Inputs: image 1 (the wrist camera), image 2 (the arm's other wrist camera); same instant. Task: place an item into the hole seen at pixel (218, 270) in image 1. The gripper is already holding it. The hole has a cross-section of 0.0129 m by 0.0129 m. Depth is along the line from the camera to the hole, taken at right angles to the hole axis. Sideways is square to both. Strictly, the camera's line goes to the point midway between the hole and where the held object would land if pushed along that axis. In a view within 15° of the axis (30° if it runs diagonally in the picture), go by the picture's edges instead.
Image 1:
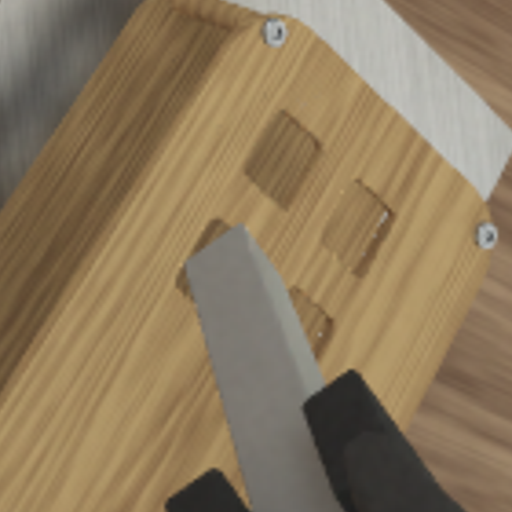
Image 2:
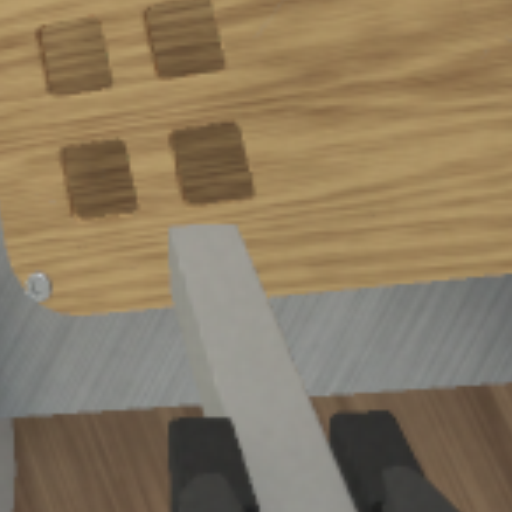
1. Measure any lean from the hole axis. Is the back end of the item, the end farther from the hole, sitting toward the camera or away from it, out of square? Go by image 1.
Toward the camera
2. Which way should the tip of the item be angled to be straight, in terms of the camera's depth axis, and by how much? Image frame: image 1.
Toward the camera, 19°
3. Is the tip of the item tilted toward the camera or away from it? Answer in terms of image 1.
away
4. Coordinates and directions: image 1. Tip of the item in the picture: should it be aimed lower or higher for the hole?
lower
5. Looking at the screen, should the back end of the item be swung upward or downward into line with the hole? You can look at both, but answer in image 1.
upward
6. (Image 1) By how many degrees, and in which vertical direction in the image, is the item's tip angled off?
18° up
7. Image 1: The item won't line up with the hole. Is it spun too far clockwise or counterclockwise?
It's spun 12° too far clockwise.
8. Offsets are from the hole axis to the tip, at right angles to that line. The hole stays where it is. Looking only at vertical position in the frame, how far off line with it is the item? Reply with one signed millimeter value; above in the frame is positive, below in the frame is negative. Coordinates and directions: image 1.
+1.0 mm
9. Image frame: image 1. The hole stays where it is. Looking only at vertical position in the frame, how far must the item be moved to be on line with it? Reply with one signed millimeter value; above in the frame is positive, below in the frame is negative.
-1.0 mm
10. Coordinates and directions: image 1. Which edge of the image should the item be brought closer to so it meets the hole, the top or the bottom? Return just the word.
bottom
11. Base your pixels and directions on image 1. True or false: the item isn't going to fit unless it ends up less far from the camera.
False
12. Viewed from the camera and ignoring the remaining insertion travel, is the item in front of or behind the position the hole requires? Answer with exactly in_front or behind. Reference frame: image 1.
in_front
